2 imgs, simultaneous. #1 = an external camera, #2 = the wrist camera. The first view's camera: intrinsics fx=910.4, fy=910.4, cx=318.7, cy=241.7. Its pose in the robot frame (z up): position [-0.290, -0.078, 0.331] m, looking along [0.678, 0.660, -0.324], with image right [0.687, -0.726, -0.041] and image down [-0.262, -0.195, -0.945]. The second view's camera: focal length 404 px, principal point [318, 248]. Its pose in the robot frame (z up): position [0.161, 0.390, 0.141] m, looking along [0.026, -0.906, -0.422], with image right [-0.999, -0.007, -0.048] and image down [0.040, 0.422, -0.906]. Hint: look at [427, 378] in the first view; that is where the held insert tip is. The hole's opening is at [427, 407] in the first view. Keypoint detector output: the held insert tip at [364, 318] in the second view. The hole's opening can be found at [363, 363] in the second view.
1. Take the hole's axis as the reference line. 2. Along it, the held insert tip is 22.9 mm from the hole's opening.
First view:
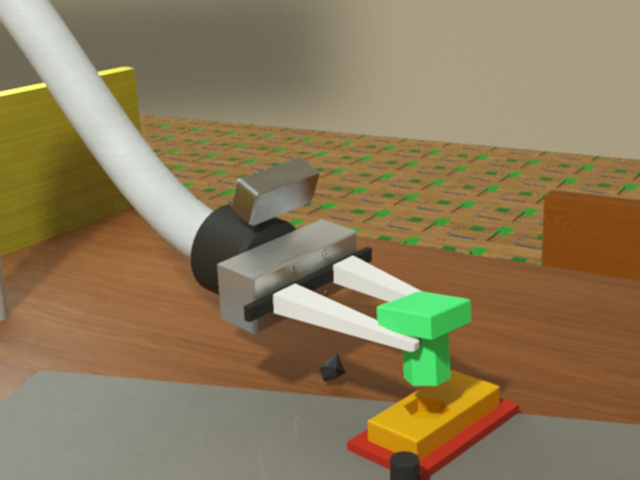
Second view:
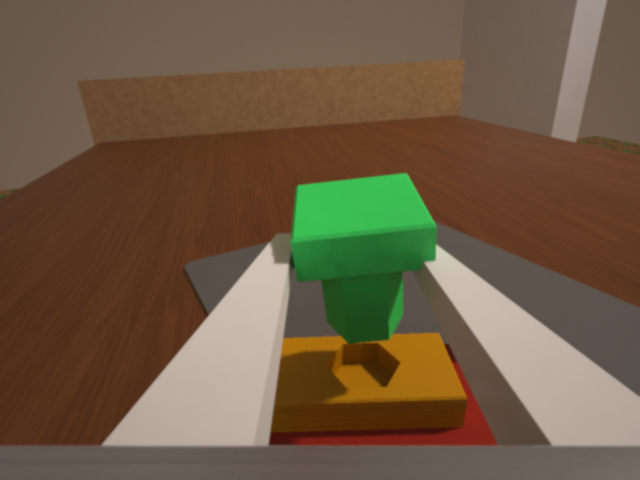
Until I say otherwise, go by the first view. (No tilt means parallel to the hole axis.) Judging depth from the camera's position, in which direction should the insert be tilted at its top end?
Toward the camera's position

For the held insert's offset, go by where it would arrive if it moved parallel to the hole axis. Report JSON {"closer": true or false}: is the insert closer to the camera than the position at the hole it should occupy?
{"closer": true}

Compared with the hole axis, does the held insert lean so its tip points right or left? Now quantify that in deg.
Right, 2 degrees

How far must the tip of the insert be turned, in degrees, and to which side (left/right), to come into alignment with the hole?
2 degrees, left

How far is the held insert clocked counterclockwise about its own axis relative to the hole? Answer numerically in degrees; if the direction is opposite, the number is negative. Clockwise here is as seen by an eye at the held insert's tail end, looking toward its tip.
0

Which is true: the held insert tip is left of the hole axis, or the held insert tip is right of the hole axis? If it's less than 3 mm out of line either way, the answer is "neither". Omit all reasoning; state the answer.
neither

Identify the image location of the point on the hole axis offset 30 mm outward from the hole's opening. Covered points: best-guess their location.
[427, 367]

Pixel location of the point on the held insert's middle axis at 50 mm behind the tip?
[423, 306]

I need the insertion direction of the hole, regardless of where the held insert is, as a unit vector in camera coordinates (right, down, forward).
[0.04, 0.95, 0.32]

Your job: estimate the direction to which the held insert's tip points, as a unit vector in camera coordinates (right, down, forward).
[0.07, 0.98, 0.21]

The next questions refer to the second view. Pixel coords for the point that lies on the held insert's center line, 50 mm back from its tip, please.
[356, 207]

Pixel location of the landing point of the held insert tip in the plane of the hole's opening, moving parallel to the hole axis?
[364, 362]

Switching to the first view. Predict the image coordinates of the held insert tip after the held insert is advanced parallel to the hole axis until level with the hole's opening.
[427, 408]

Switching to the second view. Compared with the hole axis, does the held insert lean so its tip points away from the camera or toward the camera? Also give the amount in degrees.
Away, 6 degrees

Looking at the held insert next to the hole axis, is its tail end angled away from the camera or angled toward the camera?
Toward
